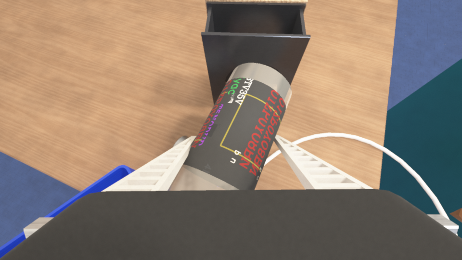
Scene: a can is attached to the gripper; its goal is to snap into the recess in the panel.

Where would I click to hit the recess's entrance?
[253, 84]
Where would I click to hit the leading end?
[261, 85]
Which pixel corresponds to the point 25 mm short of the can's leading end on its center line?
[251, 105]
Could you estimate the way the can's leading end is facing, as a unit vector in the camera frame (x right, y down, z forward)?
[0.41, -0.84, 0.35]
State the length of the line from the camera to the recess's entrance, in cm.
23.8 cm
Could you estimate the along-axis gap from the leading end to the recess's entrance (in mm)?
23 mm
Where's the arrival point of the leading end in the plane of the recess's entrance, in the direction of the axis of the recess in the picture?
[261, 67]
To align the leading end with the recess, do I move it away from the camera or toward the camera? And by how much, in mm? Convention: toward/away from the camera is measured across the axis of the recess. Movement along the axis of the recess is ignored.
Away, 27 mm
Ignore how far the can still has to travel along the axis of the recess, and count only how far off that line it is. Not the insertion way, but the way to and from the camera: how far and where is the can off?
27 mm too close to the camera
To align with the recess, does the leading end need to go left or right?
Left
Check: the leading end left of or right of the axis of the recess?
Right
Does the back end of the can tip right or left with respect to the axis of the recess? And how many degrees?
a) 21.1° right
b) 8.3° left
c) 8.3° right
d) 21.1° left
d
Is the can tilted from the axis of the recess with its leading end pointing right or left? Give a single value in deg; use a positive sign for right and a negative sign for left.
21.1
